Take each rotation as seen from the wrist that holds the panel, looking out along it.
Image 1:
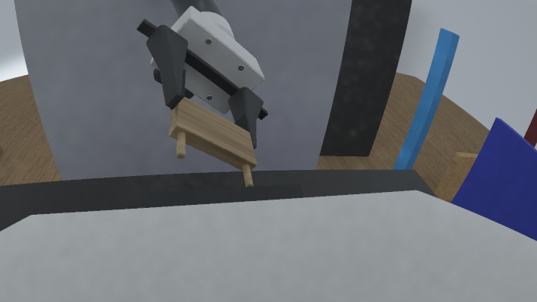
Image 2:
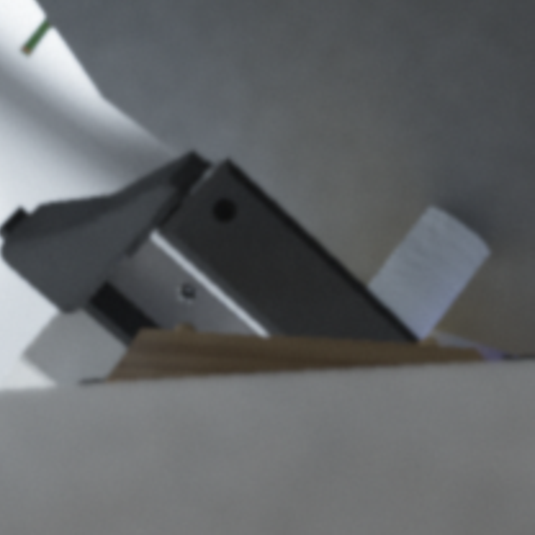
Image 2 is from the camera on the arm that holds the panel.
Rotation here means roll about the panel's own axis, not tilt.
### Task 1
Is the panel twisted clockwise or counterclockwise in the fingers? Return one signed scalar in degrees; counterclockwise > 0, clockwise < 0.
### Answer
-7
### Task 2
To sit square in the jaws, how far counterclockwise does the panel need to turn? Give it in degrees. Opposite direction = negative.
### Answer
7
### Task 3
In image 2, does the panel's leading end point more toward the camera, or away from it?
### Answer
away
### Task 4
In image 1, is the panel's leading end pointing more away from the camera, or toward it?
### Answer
toward
